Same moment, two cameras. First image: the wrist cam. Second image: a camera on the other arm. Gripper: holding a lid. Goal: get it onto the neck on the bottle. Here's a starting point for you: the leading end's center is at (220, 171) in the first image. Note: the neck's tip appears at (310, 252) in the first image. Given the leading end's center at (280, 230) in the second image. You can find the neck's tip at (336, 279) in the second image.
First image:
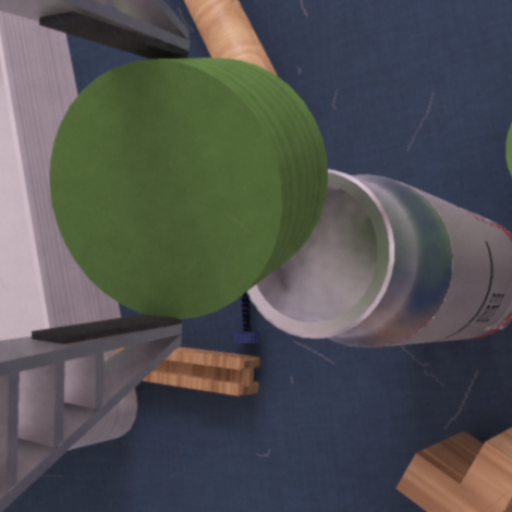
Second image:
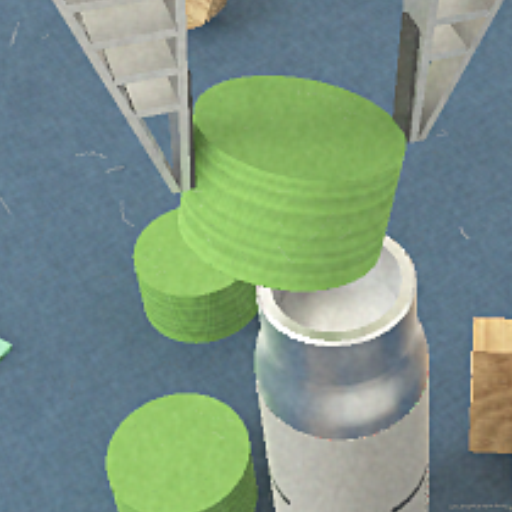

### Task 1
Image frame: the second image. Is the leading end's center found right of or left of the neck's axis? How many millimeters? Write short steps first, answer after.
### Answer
Leading end at (280, 230), neck at (336, 279)
Gap along the axis ≈ 25.7 mm
Pushed straight on, it lands at (290, 317)
Its miss has a component of 49.1 px left
Scale that way ≈ 4.85 px/mm
Offset = 49.1 / 4.85 = 10.1 mm
Final answer: 10.1 mm left

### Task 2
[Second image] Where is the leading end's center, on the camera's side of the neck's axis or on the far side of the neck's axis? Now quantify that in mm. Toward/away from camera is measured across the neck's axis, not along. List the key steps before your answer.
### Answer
The second image: leading end at (280, 230), neck at (336, 279)
The first image: leading end at (220, 171), neck at (310, 252)
Let g be the gap along the axis, d the offset away from the second image's camera, and s the offset to the right in the second image
s ≈ -10.1 mm
In the second image it looks 9.9 mm out along the axis: 0.66 g + 0.75 d + 0.02 s = 9.9
In the first image it looks 17.6 mm out along the axis: 0.44 g - 0.88 d + 0.16 s = 17.6
Solving: g = 25.6 mm, d = -9.0 mm
Final answer: 9.0 mm to the camera's side

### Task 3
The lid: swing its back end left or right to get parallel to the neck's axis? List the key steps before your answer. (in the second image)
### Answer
Leading end at (280, 230)
20 mm back along its center line: (298, 139)
If it were straight, that would be at (271, 154)
The difference has a component of 27.2 px right
At about 5.55 px/mm, that's 27.2 / 5.55 = 4.9 mm
Its back end leans asin(4.9 / 20) = 14° that way, so its leading end points left
Final answer: Left

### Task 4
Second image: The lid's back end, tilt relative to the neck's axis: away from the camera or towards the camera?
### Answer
Away
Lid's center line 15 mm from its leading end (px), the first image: (181, 184)
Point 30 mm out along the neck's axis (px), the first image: (230, 239)
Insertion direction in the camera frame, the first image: [0.56, 0.11, 0.82]
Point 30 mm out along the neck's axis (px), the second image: (328, 177)
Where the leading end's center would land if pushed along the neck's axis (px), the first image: (288, 191)

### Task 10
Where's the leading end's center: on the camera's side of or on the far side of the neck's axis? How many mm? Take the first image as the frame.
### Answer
7.9 mm to the far side

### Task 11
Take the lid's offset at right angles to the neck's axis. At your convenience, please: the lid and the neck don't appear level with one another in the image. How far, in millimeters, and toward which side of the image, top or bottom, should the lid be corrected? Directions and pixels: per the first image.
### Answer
Toward the bottom, 10.9 mm

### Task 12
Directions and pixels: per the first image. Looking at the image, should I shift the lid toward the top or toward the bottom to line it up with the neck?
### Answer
Shift it toward the bottom of the image.

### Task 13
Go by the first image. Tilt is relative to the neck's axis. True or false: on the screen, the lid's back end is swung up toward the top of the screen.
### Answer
False

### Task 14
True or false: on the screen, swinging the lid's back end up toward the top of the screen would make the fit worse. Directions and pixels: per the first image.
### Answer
False
